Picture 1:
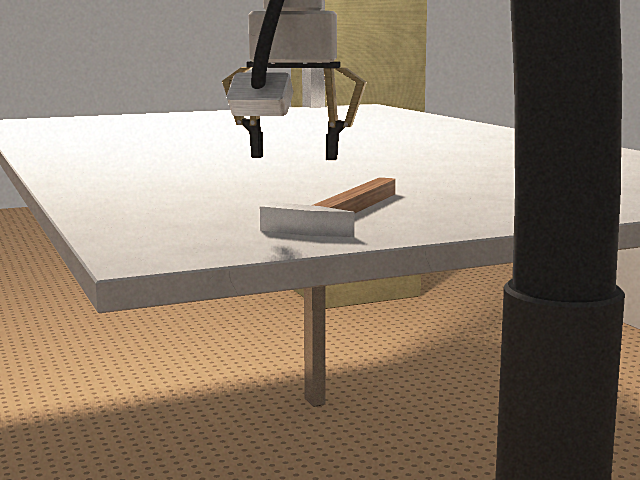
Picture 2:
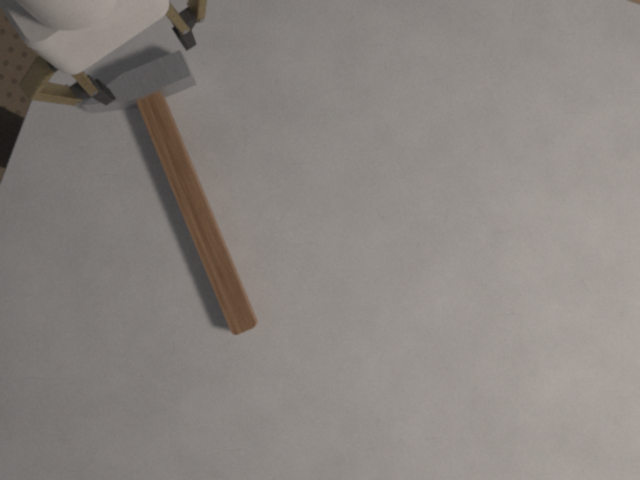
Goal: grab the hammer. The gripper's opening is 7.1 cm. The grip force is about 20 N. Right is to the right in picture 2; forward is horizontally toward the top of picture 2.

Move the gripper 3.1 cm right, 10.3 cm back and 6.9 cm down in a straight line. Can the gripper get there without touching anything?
Yes.
